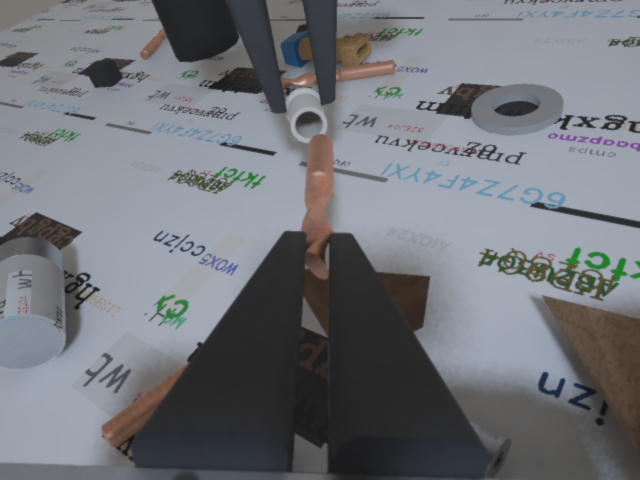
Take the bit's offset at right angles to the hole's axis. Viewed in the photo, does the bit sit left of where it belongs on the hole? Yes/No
No
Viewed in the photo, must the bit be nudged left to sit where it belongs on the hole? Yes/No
Yes
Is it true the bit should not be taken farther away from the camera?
Yes
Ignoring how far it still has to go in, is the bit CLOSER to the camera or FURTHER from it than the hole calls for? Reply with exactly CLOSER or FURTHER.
FURTHER
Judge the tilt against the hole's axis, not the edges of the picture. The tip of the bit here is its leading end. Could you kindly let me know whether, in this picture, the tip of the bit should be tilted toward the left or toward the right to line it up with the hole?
The tip should be tilted toward the left.
